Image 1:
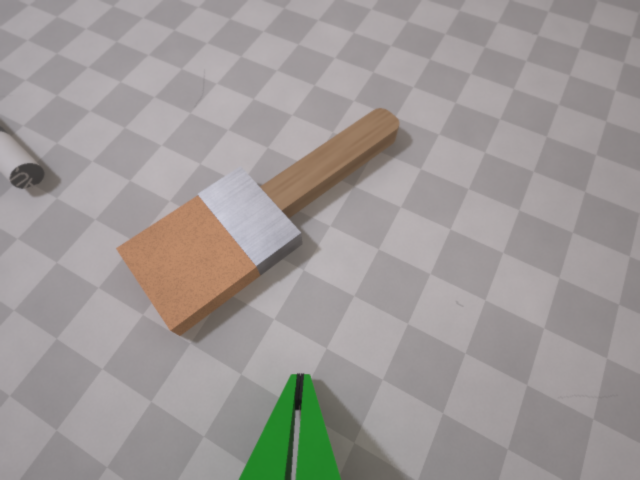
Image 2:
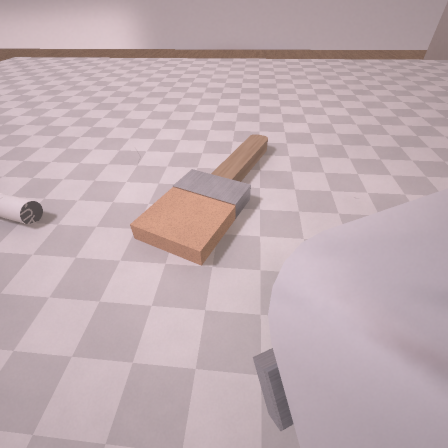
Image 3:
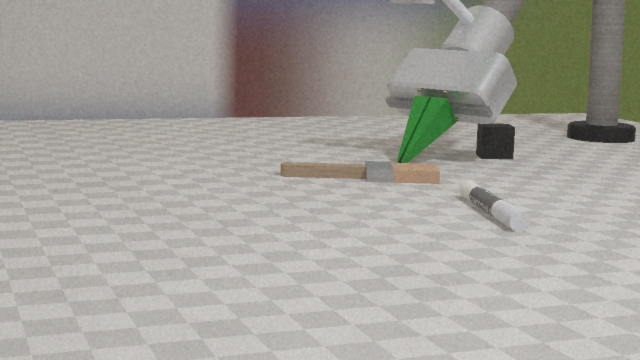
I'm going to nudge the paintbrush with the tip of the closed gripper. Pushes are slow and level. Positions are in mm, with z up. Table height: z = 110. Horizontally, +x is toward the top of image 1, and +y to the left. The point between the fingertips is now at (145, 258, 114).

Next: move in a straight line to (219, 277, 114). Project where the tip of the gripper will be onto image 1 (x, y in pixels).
(266, 222)

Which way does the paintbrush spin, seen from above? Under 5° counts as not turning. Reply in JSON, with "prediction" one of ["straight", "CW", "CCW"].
{"prediction": "straight"}

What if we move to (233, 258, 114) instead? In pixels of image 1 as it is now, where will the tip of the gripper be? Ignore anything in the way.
(304, 198)

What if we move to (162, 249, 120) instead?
(322, 335)

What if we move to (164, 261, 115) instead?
(296, 332)

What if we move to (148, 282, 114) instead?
(245, 370)

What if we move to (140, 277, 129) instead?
(250, 389)
